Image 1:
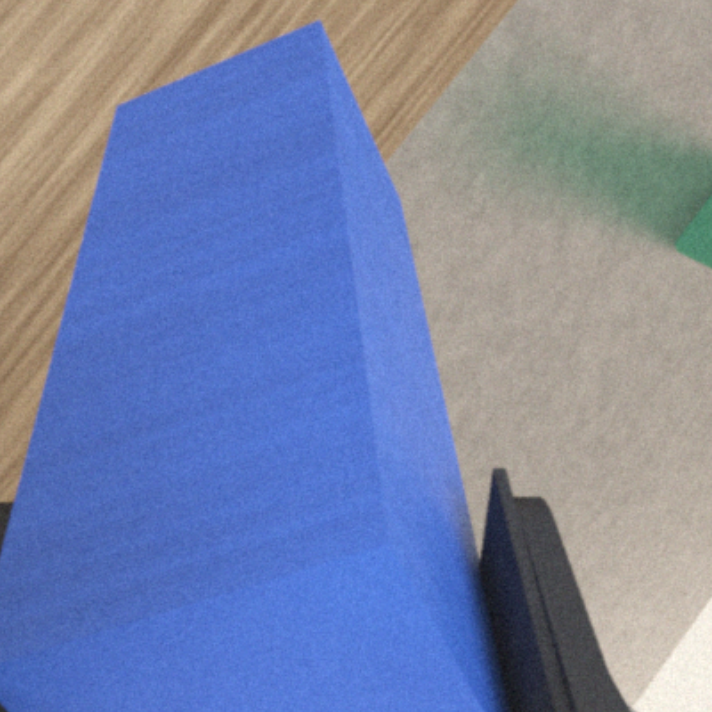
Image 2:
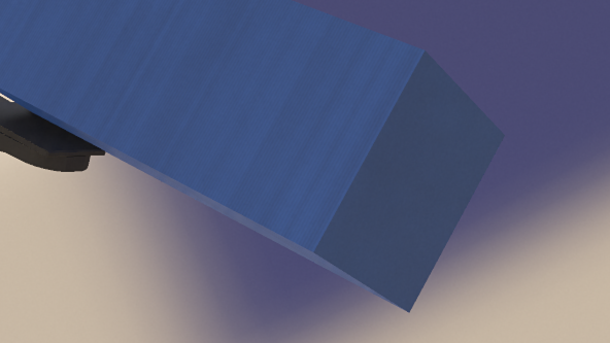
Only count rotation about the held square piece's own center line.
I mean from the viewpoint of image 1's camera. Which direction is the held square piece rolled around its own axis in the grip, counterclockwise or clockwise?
Counterclockwise

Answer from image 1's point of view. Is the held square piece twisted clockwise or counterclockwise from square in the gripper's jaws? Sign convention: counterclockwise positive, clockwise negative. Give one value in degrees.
24

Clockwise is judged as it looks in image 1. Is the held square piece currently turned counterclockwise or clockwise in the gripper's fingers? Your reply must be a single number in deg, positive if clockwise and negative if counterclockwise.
-24

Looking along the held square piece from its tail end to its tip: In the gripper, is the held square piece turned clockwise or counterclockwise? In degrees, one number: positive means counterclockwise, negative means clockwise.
24

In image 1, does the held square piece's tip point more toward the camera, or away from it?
Away
